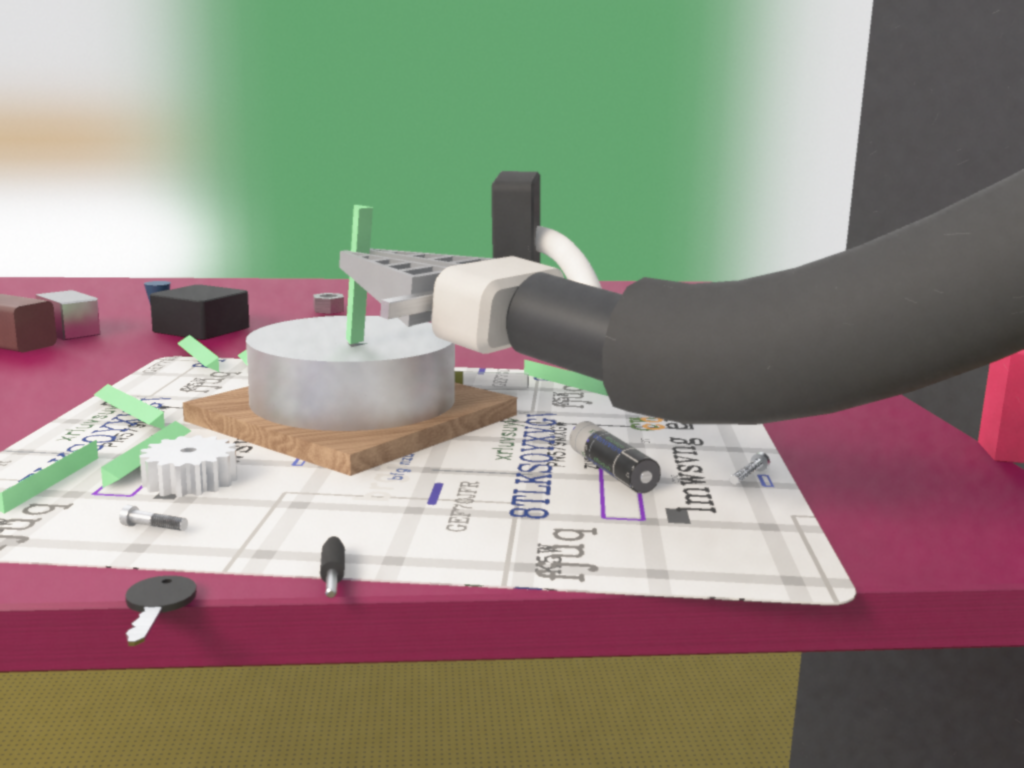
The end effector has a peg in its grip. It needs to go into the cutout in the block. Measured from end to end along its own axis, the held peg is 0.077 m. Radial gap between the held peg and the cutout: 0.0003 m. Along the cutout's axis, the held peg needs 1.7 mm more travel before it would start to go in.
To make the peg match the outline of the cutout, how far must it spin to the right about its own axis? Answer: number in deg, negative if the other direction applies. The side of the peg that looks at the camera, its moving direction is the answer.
0

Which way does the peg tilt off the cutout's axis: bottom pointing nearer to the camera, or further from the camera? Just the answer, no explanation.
further

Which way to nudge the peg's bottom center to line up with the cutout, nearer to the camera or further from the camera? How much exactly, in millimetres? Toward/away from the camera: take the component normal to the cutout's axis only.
Unclear from this view: probably between 7.0 mm nearer and 4.0 mm further. I'd look again from closer, or from another side.

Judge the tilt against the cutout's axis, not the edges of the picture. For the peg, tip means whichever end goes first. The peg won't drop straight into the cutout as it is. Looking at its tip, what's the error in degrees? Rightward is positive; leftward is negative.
-5°

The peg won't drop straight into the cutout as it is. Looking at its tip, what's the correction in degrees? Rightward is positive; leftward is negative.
+5°
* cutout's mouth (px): [355, 344]
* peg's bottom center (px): [353, 341]
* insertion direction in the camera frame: [-0.02, 0.96, 0.27]
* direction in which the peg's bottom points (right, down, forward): [-0.11, 0.94, 0.33]
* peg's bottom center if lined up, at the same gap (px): [355, 341]
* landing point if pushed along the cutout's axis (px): [353, 344]
